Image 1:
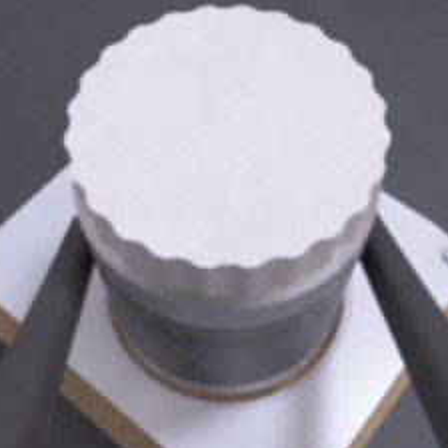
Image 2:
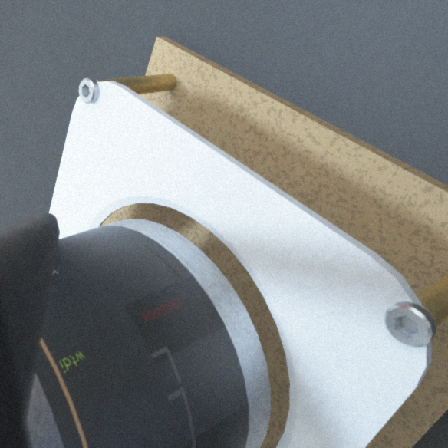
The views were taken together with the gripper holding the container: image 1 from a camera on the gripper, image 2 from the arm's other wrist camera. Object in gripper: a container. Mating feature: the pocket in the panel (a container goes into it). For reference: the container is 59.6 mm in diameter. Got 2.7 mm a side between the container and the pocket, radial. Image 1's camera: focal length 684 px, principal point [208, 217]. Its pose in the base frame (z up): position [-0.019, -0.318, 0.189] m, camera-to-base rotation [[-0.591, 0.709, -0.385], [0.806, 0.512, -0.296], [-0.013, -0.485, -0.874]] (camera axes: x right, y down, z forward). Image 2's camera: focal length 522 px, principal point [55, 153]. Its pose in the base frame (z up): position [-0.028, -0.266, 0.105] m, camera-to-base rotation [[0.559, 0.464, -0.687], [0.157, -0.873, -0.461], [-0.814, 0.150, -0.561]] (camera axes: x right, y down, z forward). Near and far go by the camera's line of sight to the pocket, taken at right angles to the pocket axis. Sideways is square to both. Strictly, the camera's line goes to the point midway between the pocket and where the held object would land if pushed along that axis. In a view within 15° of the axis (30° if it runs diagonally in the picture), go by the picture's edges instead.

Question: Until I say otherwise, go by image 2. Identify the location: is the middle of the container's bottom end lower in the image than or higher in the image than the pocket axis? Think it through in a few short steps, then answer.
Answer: Leading end at [162, 338], pocket at [162, 333]
Gap along the axis ≈ 1.7 mm
Pushed straight in, it lands at [167, 335]
Its miss has a component of 3.9 px toward the bottom of the picture
Scale that way ≈ 4.43 px/mm
Offset = 3.9 / 4.43 = 0.9 mm
=> lower
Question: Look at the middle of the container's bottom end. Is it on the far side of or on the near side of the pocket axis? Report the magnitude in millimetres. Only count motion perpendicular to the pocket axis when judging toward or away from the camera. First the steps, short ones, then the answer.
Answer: Image 2: leading end at [162, 338], pocket at [162, 333]
Image 1: leading end at [224, 285], pocket at [225, 282]
Let g be the gap along the axis, d the offset away from image 2's camera, and s the offset downward in image 2
s ≈ 0.9 mm
In image 2 it looks 0.5 mm out along the axis: 0.78 g + 0.63 d = 0.5
In image 1 it looks -0.8 mm out along the axis: 0.4 g + 0.82 d - 0.41 s = -0.8
Solving: g = 1.8 mm, d = -1.4 mm
=> 1.4 mm to the near side
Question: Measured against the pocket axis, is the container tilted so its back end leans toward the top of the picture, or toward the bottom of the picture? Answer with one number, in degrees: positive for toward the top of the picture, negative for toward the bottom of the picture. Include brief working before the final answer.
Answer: Leading end at [162, 338]
30 mm back along its center line: [62, 389]
If it were straight, that would be at [62, 388]
The difference has a component of 0.6 px toward the bottom of the picture
At about 5.2 px/mm, that's 0.6 / 5.2 = 0.1 mm
Its back end leans asin(0.1 / 30) = 0° that way
=> 0
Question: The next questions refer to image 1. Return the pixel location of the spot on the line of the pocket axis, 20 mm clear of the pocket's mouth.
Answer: [226, 250]
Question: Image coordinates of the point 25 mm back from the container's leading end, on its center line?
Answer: [225, 243]
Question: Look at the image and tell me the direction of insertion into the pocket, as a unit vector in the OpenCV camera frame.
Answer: [0.01, 0.49, 0.87]
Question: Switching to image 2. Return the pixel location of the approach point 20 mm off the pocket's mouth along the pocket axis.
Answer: [100, 364]
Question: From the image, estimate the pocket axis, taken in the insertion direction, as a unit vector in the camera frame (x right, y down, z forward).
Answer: [0.81, -0.15, 0.56]
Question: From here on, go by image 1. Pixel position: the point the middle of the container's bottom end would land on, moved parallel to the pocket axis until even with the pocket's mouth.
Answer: [224, 287]
